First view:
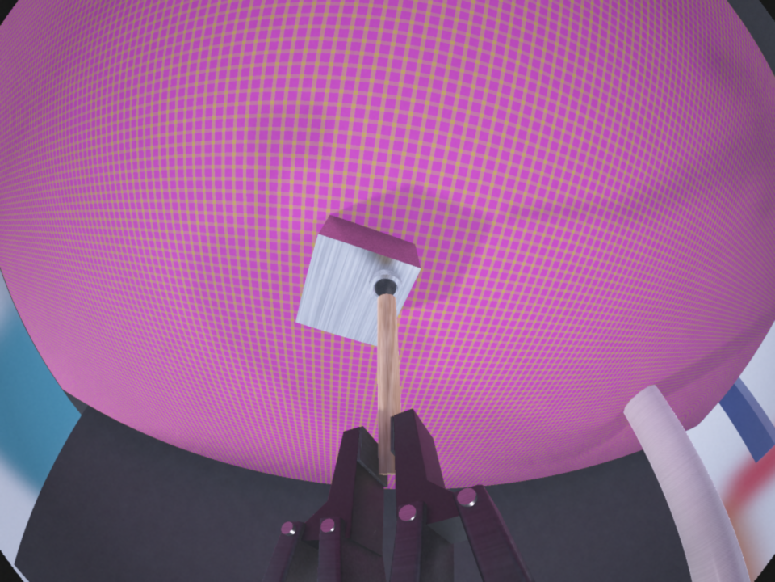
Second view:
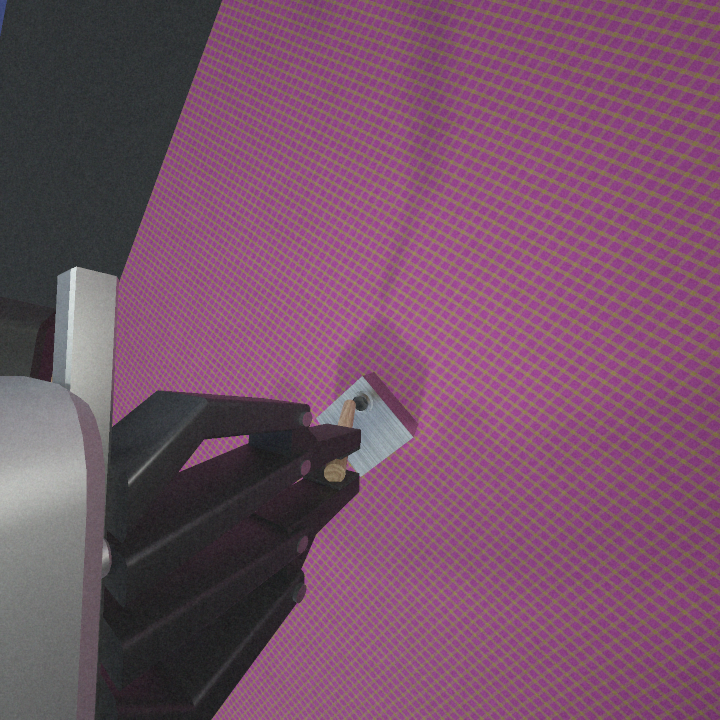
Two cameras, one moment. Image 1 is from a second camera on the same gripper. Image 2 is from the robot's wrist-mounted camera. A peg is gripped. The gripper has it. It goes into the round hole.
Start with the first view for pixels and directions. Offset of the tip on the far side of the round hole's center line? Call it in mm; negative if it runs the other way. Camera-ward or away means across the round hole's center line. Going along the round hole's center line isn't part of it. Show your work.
The first view: tip at (386, 299), round hole at (385, 289)
The second view: tip at (349, 405), round hole at (360, 403)
Let g be the gap along the axis, d the offset away from the first view's camera, and s the offset to the right in the first view
s ≈ 0.6 mm
In the first view it looks 5.1 mm out along the axis: 0.52 g + 0.85 d = 5.1
In the second view it looks 7.0 mm out along the axis: 0.39 g - 0.43 d - 0.81 s = 7.0
Solving: g = 15.4 mm, d = -3.4 mm
Final answer: -3.4

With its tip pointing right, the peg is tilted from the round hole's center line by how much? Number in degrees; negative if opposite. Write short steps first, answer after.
Tip at (386, 299)
50 mm back along its center line: (389, 400)
If it were straight, that would be at (387, 379)
The difference has a component of 2.2 px right
At about 2.71 px/mm, that's 2.2 / 2.71 = 0.8 mm
Its tail end leans asin(0.8 / 50) = 1° that way, so its tip points left
Final answer: -1

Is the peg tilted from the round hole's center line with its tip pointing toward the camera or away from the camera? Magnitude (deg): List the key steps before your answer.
If it were straight, the peg would be seen about 33° from end-on
It's seen about 52° from end-on
Its tail end leans 52 - 33 = 19° away from the camera, so its tip points toward the camera
Final answer: 19° toward
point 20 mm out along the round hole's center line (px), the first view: (385, 311)
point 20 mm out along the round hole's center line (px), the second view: (350, 409)
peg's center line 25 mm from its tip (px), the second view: (346, 419)
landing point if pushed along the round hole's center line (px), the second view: (356, 400)
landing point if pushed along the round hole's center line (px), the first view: (386, 283)

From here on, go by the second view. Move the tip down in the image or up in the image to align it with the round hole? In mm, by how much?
2.1 mm down

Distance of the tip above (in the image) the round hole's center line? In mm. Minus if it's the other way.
2.1

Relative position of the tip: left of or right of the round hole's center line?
left

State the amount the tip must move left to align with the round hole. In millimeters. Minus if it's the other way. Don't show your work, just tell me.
-2.7
